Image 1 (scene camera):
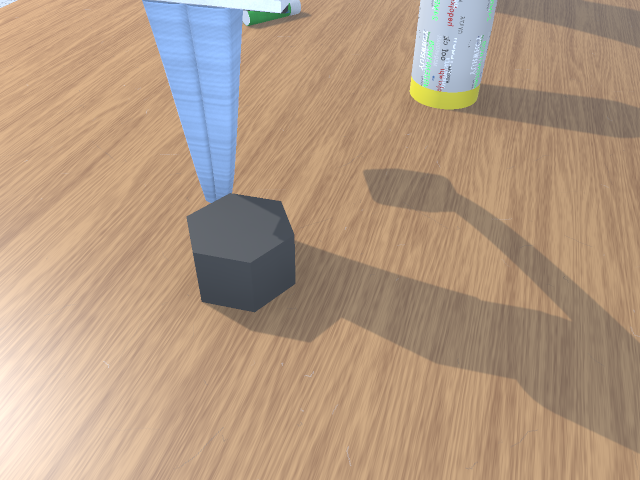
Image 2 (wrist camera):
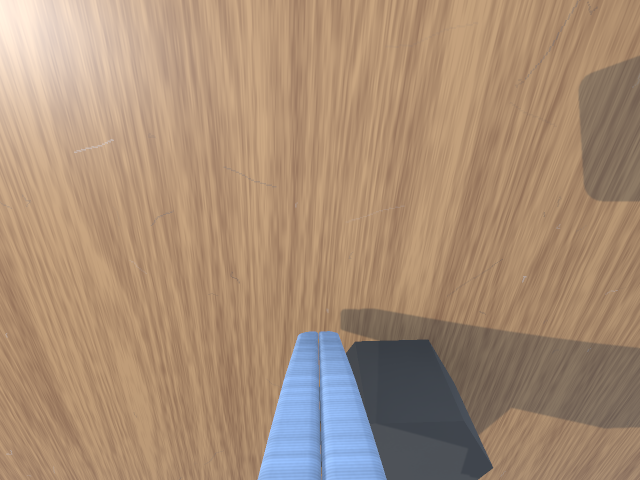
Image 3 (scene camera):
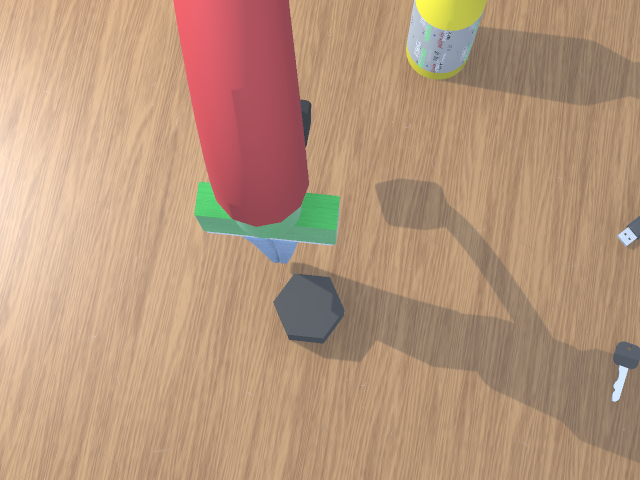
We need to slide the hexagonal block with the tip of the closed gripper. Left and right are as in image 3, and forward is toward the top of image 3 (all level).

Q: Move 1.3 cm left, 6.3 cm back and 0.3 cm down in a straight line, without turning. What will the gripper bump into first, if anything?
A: The hexagonal block
